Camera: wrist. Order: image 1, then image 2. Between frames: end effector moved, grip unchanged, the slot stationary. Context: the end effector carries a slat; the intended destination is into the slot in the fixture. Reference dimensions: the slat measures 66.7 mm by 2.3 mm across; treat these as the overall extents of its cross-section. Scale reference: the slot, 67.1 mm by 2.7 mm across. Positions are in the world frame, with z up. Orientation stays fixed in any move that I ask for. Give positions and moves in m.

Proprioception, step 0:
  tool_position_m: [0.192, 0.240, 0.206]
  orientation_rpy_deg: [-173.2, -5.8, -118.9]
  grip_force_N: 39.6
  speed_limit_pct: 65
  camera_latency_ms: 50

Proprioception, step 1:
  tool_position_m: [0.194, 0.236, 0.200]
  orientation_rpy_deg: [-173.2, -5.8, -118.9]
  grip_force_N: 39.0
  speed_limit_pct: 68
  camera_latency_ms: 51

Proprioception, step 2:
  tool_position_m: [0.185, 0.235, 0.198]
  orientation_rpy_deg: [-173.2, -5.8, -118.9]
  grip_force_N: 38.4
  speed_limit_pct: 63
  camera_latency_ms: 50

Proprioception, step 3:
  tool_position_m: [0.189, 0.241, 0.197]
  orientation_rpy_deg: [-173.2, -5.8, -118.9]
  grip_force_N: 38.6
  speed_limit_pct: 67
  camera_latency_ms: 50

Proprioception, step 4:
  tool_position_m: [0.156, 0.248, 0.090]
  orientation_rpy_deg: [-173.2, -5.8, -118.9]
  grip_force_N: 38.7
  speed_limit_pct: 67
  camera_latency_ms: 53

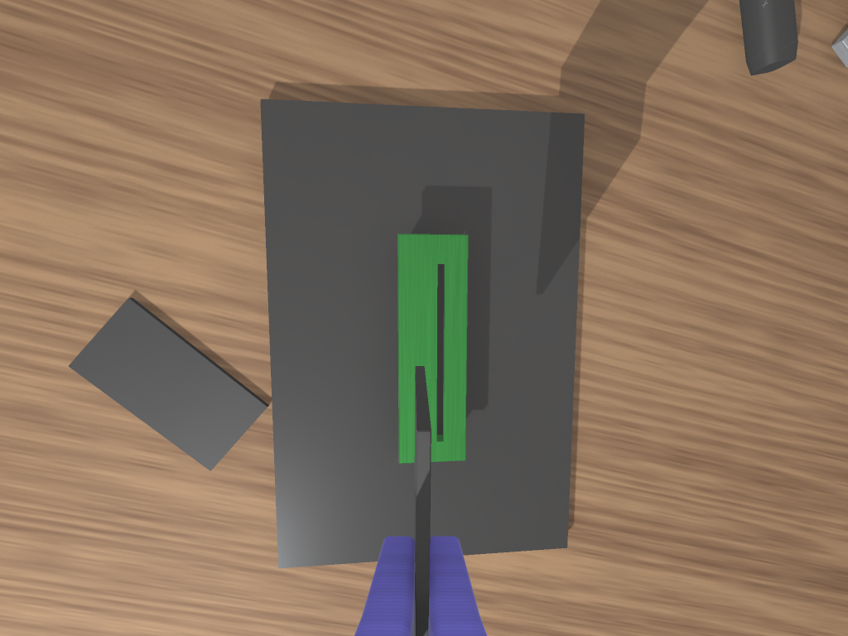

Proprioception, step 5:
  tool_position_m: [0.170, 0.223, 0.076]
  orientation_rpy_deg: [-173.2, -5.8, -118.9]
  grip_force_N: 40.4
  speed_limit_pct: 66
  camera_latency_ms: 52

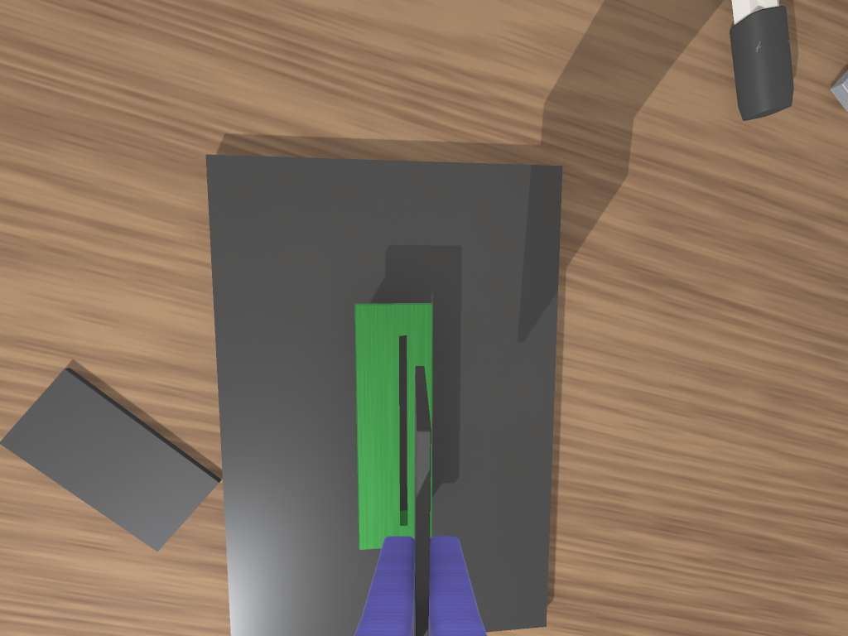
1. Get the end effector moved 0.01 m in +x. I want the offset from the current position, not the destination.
[0.010, 0.000, 0.000]
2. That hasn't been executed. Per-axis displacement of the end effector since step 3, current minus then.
[-0.019, -0.018, -0.121]
